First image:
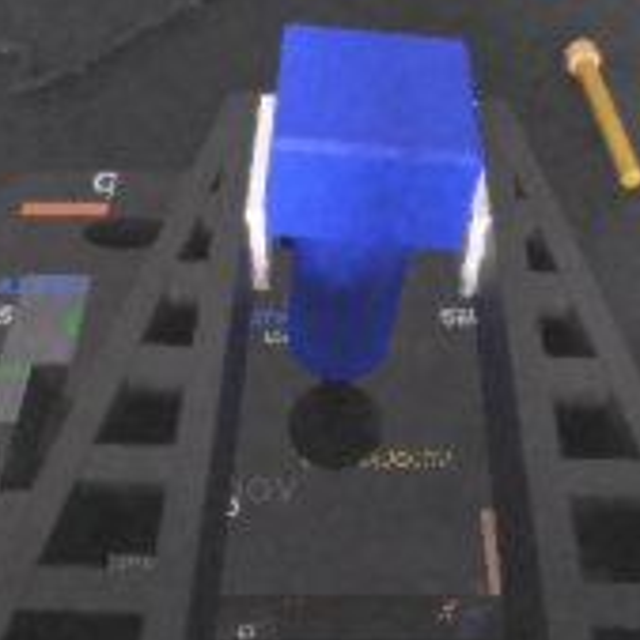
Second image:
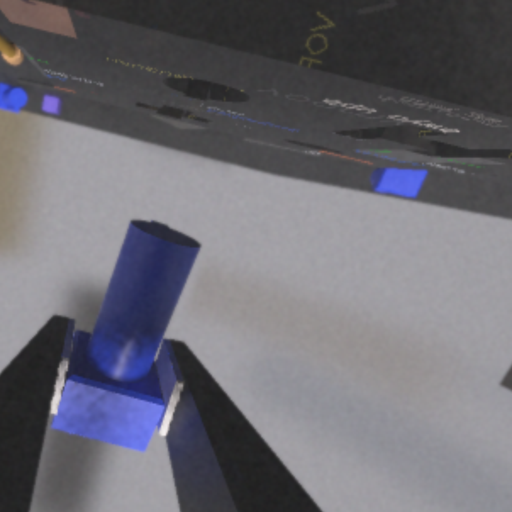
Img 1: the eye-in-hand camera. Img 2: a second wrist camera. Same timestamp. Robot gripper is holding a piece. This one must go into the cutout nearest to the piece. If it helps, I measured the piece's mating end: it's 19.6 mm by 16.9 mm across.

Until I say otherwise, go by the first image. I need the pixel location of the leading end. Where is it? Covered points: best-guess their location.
(337, 335)

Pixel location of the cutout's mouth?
(335, 423)

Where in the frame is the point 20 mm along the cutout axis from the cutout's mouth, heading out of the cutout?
(337, 367)

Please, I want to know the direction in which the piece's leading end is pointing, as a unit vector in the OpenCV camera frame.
[-0.10, 0.71, 0.69]

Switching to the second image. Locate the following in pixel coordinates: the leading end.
(165, 232)

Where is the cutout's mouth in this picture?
(205, 90)

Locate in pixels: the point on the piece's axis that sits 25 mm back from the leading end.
(130, 326)

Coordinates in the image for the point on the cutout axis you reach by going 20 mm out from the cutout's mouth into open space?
(177, 188)

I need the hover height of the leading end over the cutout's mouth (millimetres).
30.0

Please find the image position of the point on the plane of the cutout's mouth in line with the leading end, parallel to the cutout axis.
(206, 90)

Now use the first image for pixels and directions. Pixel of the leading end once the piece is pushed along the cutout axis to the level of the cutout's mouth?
(335, 424)

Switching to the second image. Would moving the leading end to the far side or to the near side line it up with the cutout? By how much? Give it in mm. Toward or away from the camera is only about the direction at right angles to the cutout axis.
0.1 mm to the far side

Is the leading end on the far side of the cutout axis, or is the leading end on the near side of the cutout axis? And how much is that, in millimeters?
0.1 mm to the near side

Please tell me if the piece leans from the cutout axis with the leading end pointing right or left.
right

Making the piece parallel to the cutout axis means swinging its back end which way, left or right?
right

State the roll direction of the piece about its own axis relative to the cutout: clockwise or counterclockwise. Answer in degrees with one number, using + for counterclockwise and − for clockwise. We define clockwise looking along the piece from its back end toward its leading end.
-2

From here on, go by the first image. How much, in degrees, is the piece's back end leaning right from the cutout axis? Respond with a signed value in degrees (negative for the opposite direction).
5

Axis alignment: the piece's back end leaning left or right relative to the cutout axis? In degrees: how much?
5° right
